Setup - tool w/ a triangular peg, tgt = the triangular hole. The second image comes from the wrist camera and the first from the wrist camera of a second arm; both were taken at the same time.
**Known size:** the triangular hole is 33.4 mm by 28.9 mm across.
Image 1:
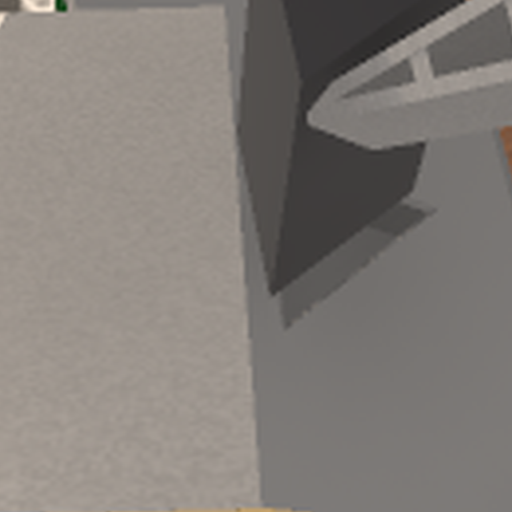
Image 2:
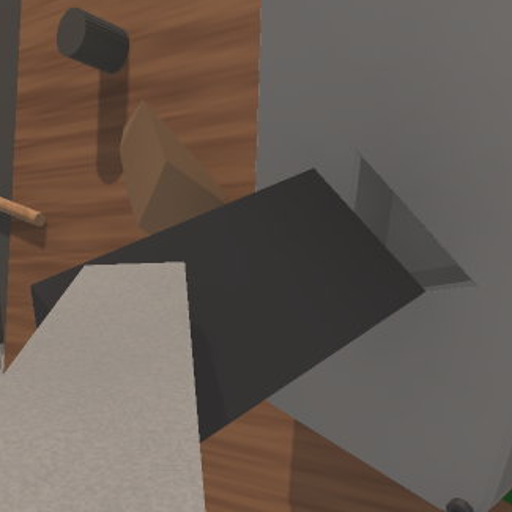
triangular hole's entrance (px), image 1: (323, 226)
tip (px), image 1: (306, 205)
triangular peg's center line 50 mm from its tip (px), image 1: (333, 44)
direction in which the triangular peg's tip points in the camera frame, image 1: [-0.05, 0.50, 0.87]
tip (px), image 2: (343, 259)
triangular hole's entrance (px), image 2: (385, 248)
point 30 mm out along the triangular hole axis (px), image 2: (288, 301)
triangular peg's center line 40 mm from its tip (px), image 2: (207, 334)
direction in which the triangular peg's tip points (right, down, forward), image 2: [0.70, -0.43, 0.58]
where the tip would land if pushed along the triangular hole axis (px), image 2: (372, 243)
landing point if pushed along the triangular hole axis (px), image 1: (305, 229)
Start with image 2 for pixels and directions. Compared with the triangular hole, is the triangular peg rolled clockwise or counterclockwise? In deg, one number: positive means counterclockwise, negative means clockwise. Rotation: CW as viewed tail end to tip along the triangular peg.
0
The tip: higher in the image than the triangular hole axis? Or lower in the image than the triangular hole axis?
higher
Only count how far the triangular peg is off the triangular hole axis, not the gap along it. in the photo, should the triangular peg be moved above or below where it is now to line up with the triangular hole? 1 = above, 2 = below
2
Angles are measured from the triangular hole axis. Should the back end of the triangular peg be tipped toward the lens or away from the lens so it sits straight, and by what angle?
Away from the lens, 4°
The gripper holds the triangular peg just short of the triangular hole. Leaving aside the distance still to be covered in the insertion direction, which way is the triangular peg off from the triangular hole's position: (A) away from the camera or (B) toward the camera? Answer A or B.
A
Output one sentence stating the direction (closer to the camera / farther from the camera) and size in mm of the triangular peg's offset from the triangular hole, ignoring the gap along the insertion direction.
The triangular peg is 2.4 mm farther from the camera.
